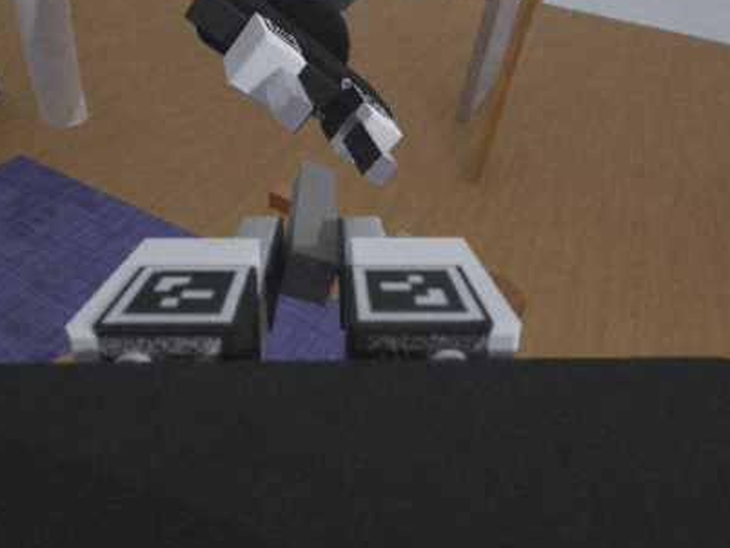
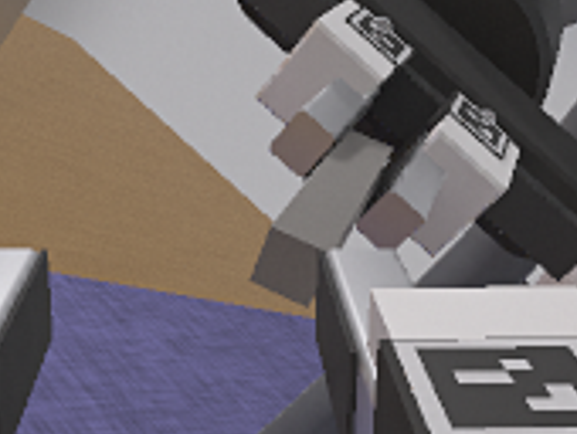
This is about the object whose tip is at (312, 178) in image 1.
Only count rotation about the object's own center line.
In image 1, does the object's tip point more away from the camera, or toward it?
away
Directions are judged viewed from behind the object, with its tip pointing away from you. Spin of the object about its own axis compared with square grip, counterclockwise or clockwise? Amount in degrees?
clockwise, 19°
